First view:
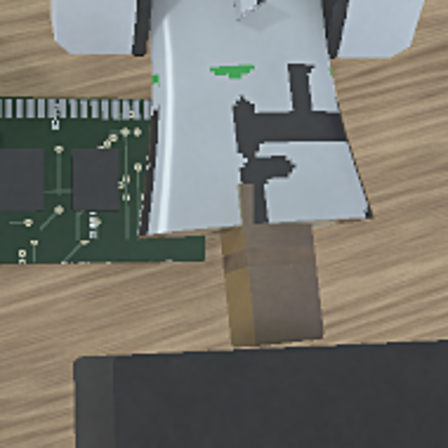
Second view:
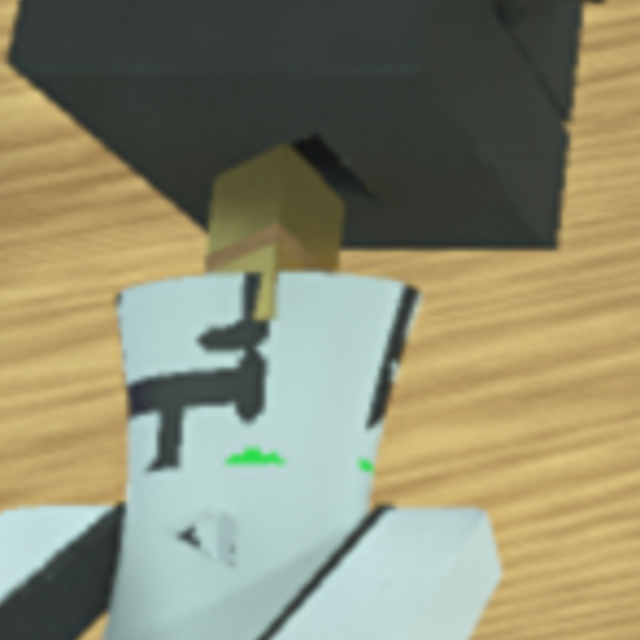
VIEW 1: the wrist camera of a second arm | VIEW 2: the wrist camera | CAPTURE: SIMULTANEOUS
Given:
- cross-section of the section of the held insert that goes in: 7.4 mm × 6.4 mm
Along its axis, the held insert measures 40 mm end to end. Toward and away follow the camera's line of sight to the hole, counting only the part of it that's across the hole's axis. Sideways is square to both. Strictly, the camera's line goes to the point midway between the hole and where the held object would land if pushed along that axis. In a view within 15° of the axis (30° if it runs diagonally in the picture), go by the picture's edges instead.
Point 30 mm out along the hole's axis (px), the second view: [241, 619]
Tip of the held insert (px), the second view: [282, 173]
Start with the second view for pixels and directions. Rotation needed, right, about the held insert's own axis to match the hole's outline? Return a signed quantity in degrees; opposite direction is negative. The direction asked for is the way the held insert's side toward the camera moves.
0
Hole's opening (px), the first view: [248, 348]
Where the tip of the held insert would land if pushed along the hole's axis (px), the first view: [270, 347]
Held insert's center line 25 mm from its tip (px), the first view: [237, 22]
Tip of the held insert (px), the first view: [270, 344]
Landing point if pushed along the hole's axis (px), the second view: [283, 169]
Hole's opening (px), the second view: [311, 171]
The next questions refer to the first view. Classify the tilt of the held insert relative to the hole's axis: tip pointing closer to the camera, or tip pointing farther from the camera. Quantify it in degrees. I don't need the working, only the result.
Farther, 1 degree
